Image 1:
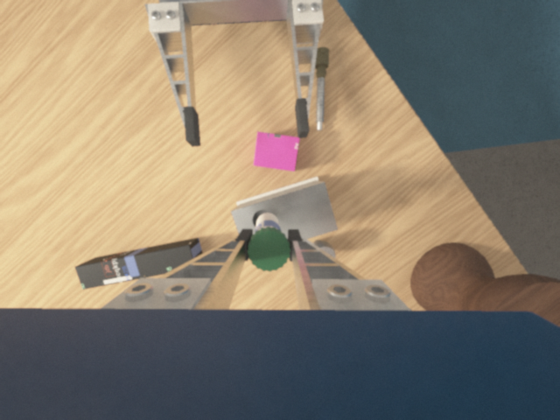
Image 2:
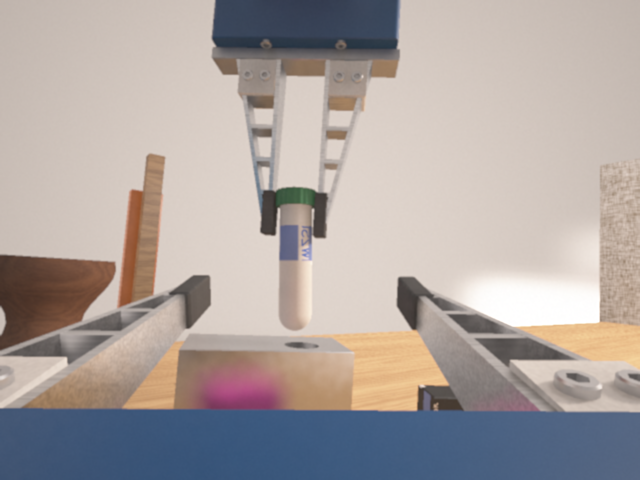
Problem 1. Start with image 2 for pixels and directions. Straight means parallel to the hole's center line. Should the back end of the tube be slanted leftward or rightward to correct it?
It should be slanted rightward.
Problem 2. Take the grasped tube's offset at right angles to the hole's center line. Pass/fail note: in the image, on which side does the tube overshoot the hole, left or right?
Left
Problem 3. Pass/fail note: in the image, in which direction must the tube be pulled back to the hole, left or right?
Right
